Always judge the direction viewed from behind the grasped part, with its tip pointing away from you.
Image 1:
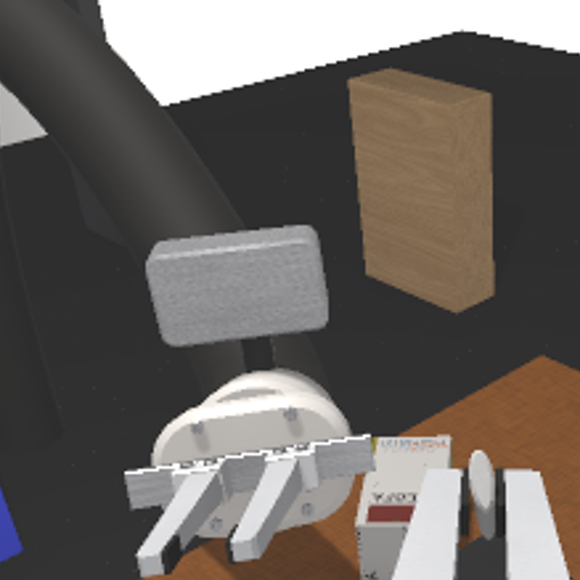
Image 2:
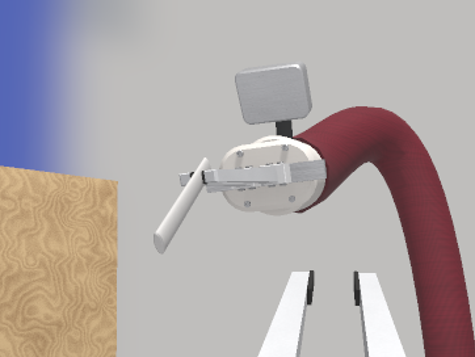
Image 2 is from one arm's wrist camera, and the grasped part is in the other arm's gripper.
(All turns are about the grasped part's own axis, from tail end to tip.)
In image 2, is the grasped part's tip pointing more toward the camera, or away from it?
Toward
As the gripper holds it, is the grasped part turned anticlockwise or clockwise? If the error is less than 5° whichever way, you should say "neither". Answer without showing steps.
Anticlockwise
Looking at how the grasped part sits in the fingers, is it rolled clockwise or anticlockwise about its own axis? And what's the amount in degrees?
9.4° anticlockwise
